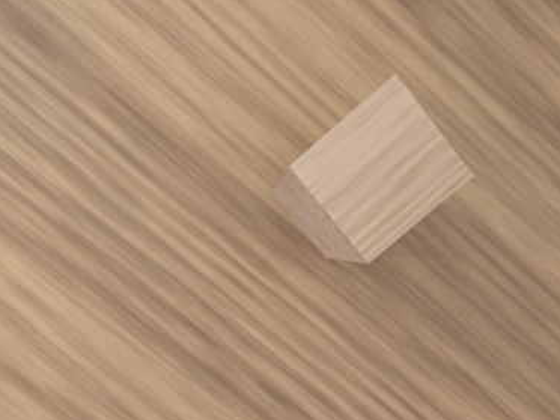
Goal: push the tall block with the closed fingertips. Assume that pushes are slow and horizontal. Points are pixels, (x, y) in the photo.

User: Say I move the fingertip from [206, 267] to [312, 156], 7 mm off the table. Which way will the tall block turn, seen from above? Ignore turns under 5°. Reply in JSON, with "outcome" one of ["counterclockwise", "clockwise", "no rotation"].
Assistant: {"outcome": "clockwise"}
